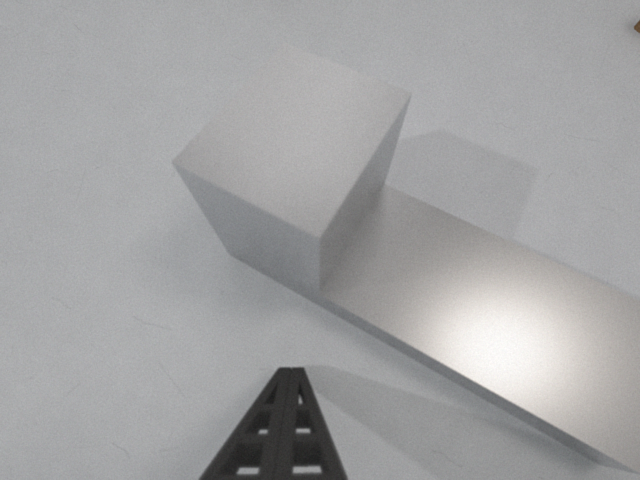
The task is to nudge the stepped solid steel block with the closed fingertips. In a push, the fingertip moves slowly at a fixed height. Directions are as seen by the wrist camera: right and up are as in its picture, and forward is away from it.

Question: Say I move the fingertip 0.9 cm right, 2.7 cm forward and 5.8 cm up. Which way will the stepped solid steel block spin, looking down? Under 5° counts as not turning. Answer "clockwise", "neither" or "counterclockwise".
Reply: clockwise

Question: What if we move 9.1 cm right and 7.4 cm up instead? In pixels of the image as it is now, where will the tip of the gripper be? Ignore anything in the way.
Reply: [545, 166]

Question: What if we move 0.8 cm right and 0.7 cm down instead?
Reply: [314, 392]

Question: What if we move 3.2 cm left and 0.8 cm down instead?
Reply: [201, 394]

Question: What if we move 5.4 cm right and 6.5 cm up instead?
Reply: [441, 191]

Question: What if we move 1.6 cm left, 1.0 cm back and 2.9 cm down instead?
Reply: [238, 472]
